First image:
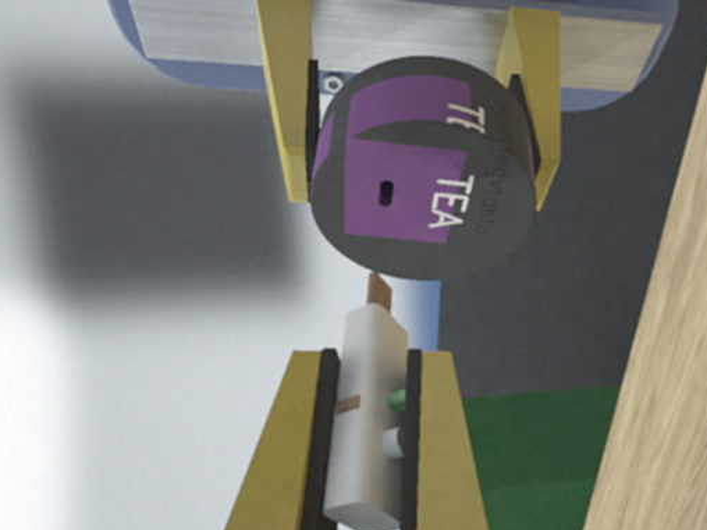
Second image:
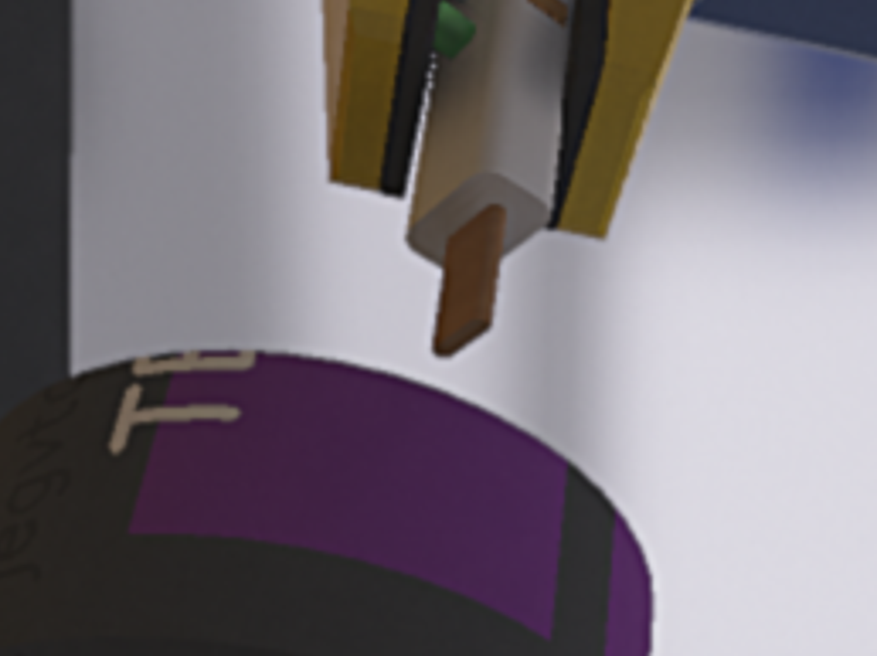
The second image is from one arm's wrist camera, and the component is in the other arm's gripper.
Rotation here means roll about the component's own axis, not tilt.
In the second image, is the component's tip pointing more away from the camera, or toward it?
toward
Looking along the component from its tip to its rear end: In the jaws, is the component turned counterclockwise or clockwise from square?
clockwise
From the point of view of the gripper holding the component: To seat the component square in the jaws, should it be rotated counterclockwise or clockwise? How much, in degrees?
clockwise, 29°
